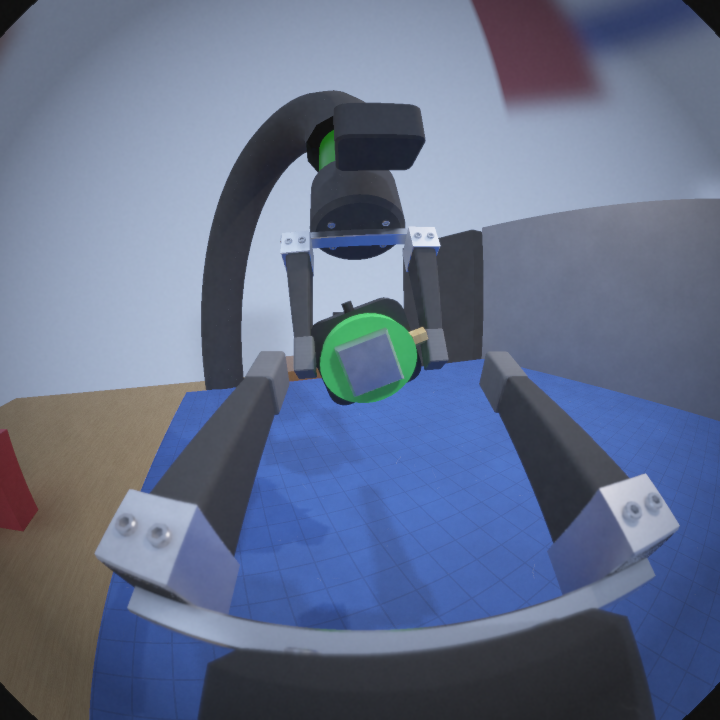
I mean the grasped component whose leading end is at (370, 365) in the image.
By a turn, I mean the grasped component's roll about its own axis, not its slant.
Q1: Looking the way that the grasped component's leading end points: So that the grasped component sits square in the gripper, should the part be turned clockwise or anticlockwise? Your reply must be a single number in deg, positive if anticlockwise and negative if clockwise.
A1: +18

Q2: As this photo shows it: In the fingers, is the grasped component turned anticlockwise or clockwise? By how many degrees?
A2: Anticlockwise, 18°
